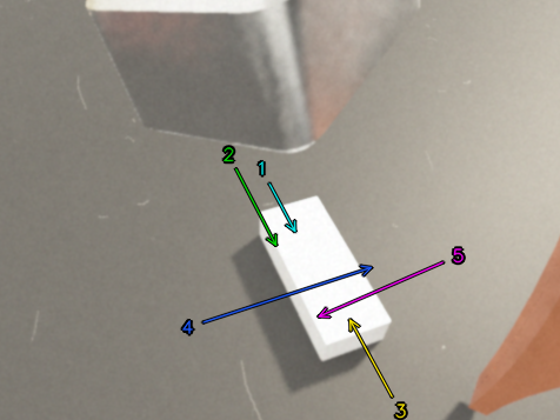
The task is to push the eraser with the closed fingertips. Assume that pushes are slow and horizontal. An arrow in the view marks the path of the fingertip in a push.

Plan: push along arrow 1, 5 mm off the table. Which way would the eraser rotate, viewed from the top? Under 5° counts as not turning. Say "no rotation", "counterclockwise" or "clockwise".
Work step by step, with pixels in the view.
The push goes from (269, 183) to (294, 231).
In the view, it goes mostly down.
The center of mass is at (319, 273).
The push's line passes through the center of mass.
Pushing down, through the center of mass, slides it with almost no turn.
Answer: no rotation
